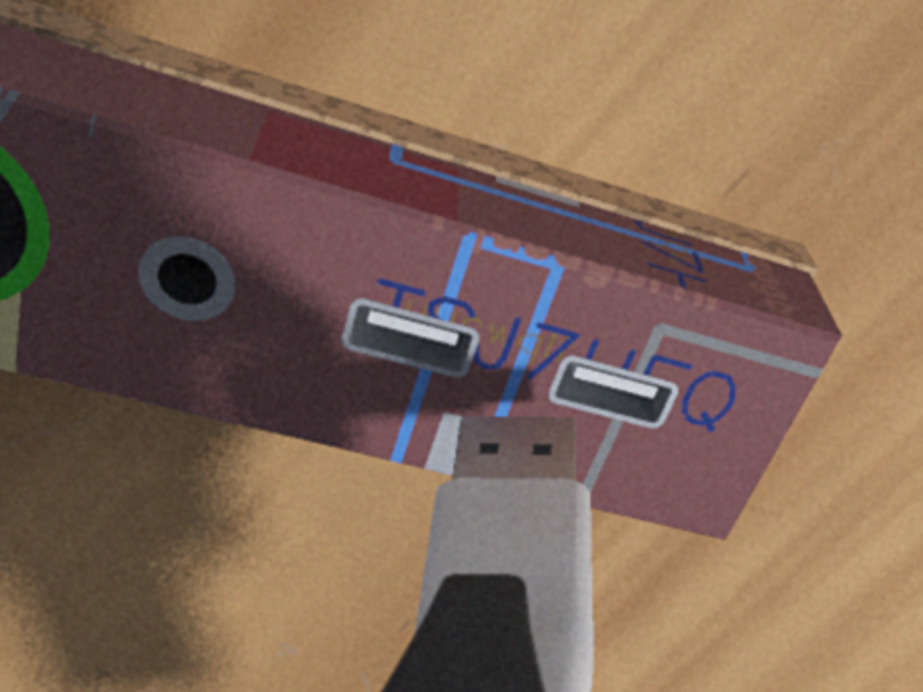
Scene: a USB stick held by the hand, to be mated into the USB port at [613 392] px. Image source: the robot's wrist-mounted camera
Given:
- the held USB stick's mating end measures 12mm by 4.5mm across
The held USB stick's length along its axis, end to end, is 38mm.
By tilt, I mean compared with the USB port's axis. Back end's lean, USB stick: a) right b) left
b

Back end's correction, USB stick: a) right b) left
a

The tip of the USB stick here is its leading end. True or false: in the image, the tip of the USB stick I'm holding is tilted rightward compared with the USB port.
True

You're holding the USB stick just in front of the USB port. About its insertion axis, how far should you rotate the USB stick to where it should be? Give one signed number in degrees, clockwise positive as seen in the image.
+19.5°

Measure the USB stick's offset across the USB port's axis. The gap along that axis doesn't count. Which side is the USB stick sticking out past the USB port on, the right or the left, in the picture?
left

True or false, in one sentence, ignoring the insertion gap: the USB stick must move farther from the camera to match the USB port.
True, it must move farther from the camera.
